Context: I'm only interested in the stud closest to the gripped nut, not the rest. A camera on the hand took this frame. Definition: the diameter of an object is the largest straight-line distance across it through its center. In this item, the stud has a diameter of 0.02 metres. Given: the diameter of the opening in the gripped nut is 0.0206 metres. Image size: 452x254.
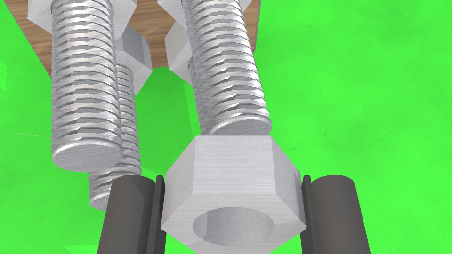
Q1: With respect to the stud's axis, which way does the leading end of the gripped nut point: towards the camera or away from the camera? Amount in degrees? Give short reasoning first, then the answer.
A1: Leading end at [233, 171]
10 mm back along its center line: [233, 203]
If it were straight, that would be at [240, 206]
The difference has a component of 2.7 px towards the camera
At about 1.13 px/mm, that's 2.7 / 1.13 = 2.4 mm
Its rear end leans asin(2.4 / 10) = 14° that way, so its leading end points away from the camera
Answer: Away, 14°
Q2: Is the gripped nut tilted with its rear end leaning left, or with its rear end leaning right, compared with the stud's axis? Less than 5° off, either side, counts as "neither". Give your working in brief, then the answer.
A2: Leading end at [233, 171]
10 mm back along its center line: [233, 203]
If it were straight, that would be at [240, 206]
The difference has a component of 5.9 px left
At about 3.8 px/mm, that's 5.9 / 3.8 = 1.6 mm
Its rear end leans asin(1.6 / 10) = 9° that way, so its leading end points right
Answer: Left
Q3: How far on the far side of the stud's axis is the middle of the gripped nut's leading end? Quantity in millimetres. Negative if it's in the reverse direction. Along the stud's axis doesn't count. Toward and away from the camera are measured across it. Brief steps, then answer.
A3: Leading end at [233, 171], stud at [240, 135]
Gap along the axis ≈ 11.8 mm
Pushed straight on, it lands at [225, 134]
Its miss has a component of 4.0 px towards the camera
Scale that way ≈ 1.52 px/mm
Offset = 4.0 / 1.52 = 2.6 mm
Answer: -2.6
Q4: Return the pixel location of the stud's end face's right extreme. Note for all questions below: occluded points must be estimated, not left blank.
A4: [270, 128]
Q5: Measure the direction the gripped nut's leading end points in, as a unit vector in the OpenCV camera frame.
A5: [0.00, -0.76, 0.65]
